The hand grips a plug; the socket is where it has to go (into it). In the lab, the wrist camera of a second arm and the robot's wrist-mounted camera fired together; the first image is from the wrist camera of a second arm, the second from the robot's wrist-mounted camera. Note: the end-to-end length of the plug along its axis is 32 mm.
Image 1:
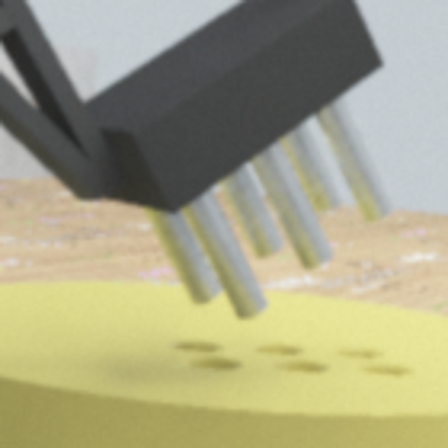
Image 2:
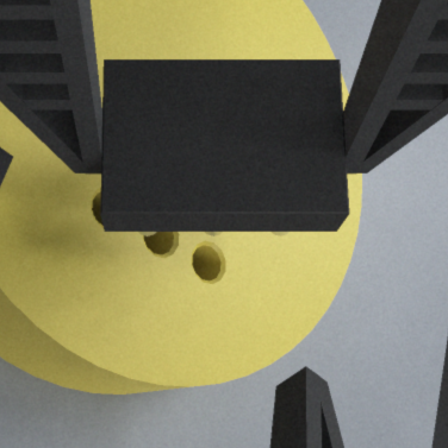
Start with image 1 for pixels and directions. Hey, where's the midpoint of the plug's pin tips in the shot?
x=293, y=254
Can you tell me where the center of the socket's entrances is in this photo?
x=287, y=357
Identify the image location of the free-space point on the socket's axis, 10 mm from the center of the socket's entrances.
x=292, y=285
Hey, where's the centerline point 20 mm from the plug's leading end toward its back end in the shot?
x=232, y=132
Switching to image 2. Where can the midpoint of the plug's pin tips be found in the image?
x=213, y=191
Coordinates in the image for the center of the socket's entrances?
x=169, y=208
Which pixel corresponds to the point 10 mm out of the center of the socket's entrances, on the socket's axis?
x=199, y=197
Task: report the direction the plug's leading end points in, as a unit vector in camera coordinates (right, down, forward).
[0.00, 0.31, 0.95]
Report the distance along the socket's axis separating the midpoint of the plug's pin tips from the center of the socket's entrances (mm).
14.4
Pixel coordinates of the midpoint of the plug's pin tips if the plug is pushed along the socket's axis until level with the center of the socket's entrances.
x=168, y=208
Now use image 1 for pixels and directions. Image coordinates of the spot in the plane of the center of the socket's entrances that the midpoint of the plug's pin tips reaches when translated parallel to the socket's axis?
x=286, y=356
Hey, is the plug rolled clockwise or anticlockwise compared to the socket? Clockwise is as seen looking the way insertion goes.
anticlockwise
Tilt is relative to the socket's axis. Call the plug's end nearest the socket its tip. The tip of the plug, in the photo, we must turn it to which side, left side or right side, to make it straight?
left
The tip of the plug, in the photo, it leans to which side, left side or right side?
right
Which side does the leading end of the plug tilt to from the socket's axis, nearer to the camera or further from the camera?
further
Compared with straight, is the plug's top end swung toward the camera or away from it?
The top end is swung toward the camera.
